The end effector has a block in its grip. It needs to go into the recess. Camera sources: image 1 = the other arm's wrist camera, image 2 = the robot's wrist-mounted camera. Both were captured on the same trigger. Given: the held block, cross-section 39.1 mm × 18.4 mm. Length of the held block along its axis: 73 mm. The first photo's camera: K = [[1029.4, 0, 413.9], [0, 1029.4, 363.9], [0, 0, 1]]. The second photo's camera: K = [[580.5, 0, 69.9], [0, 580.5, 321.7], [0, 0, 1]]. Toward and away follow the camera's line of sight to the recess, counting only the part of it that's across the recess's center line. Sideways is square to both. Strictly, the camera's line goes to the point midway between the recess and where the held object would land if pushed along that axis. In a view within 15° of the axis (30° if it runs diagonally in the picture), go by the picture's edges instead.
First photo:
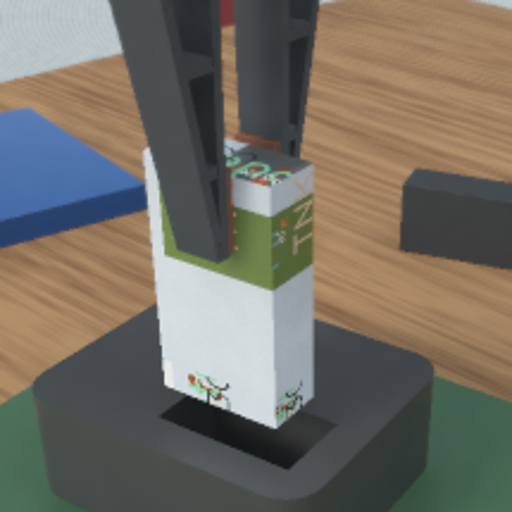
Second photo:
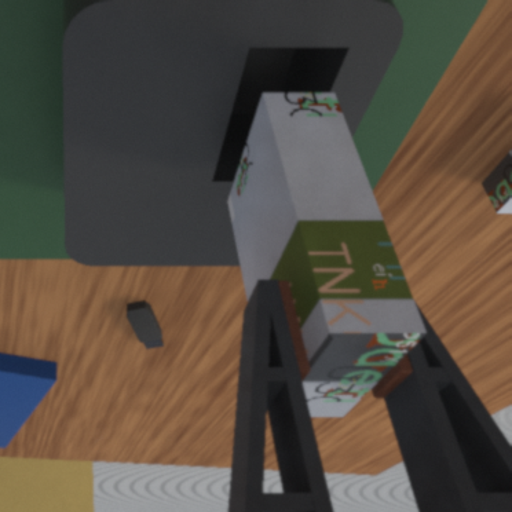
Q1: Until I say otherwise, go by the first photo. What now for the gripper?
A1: It's lined up and straight, so guide it straight in.

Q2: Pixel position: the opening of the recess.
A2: (247, 420)

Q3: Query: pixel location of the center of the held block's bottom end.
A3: (238, 393)

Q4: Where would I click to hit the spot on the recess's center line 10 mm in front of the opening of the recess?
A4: (246, 392)

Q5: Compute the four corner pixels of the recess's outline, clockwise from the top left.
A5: (157, 416), (212, 376), (337, 424), (288, 470)

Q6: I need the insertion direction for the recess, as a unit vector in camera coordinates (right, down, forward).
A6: [-0.05, 0.84, 0.54]

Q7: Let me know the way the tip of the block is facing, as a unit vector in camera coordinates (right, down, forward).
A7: [-0.05, 0.84, 0.54]

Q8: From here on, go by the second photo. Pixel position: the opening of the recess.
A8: (272, 122)

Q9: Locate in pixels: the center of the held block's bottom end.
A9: (275, 150)

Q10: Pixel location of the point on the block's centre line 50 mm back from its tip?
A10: (314, 294)

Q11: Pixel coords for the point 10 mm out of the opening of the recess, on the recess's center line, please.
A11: (279, 145)

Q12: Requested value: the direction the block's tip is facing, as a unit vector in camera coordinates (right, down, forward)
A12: [0.00, -0.85, 0.53]

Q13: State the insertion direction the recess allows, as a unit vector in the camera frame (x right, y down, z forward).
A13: [0.00, -0.85, 0.53]

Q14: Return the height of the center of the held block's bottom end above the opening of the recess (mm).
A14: 8.5 mm

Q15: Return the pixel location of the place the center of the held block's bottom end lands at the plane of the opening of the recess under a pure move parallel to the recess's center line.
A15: (269, 130)

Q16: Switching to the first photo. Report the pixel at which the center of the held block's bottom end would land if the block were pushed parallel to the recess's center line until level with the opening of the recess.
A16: (240, 417)

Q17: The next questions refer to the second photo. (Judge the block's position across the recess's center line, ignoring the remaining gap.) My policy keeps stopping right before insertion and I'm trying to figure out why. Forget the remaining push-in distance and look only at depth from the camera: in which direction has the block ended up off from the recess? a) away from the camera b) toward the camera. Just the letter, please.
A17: a

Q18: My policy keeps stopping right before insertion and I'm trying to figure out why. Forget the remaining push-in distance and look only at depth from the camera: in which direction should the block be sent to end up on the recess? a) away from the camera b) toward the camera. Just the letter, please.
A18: b

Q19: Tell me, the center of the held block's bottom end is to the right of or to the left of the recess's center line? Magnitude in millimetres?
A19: left, 1.4 mm

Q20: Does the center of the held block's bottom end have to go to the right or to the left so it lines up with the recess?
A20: right
